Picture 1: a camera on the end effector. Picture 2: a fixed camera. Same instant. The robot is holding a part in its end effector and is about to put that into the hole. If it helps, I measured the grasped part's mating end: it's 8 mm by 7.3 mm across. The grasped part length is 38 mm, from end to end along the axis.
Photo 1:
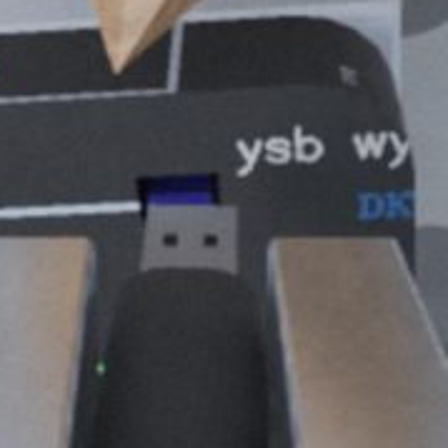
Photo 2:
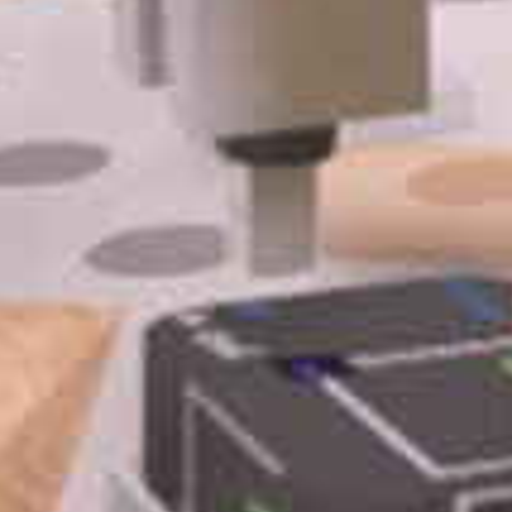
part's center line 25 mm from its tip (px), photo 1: (181, 430)
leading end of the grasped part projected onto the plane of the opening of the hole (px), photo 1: (196, 174)
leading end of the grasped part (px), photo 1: (192, 236)
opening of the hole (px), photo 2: (314, 367)
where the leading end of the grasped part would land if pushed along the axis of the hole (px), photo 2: (271, 366)
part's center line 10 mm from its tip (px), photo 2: (274, 170)
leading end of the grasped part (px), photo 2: (272, 265)
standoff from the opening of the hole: 10.8 mm
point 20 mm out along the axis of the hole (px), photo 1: (170, 333)
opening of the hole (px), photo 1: (179, 207)

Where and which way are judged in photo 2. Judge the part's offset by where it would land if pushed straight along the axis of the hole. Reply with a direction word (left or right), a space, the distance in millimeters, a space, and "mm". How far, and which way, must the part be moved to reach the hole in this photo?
right 4.3 mm

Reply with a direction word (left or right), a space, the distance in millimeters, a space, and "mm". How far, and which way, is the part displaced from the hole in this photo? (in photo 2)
left 4.3 mm
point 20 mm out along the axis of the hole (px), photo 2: (316, 180)
